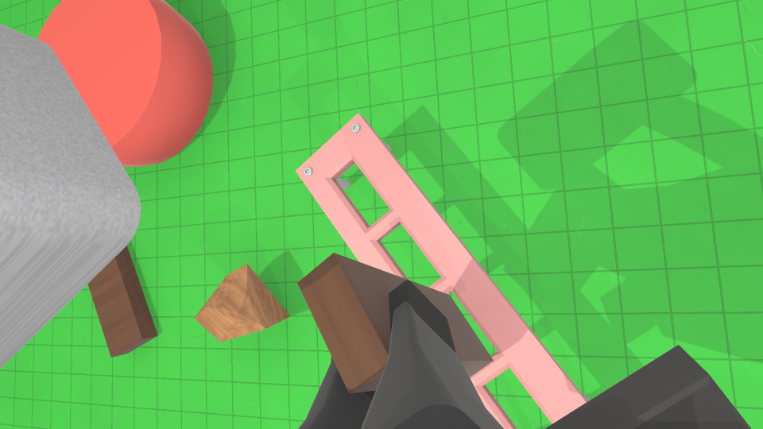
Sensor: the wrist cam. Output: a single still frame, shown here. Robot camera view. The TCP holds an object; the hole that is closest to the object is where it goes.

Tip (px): (458, 335)
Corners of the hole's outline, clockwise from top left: (425, 310), (450, 291), (497, 353), (470, 372)
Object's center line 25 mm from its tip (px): (436, 332)
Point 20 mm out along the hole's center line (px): (452, 339)
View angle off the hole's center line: 14 degrees

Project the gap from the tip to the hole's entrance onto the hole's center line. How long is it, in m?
Can't tell exactly when looking along the axis: about 0.009 to 0.031 m. A look from the side would settle it.
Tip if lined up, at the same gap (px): (454, 337)
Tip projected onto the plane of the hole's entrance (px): (464, 329)
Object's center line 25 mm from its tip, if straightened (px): (446, 348)

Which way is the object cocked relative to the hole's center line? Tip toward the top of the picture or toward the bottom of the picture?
Down

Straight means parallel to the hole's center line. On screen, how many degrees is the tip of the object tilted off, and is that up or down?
12°, down

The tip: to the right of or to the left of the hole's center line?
Right

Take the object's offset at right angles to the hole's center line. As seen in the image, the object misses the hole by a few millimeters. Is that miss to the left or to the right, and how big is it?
To the right, 2 mm

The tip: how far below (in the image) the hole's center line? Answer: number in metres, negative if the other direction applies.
-0.001

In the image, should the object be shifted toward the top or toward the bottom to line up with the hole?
Toward the bottom

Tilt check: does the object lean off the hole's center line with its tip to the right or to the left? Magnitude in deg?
8 degrees right

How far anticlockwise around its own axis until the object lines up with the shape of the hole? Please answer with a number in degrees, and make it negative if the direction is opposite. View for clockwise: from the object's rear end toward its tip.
0
